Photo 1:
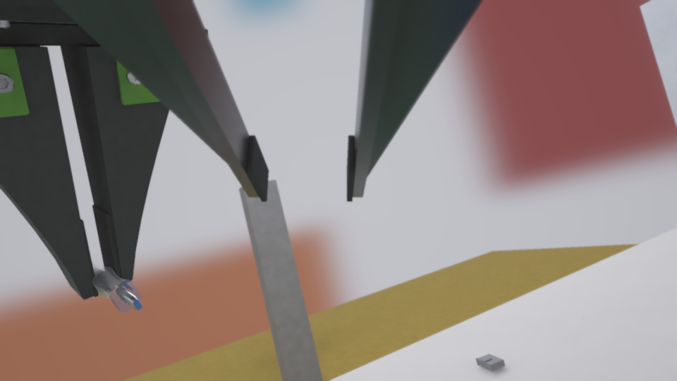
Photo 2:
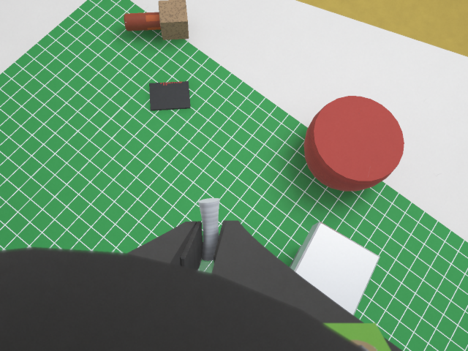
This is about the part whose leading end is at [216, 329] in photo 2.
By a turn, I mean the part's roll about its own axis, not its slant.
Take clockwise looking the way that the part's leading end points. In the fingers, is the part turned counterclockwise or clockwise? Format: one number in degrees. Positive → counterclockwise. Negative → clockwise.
-18.4

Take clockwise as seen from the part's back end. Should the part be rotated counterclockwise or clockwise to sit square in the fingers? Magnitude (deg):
Counterclockwise, 18.4°

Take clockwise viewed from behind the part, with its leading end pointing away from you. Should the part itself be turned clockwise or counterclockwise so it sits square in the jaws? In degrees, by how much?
Counterclockwise, 18.4°

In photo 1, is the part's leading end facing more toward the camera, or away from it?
Toward
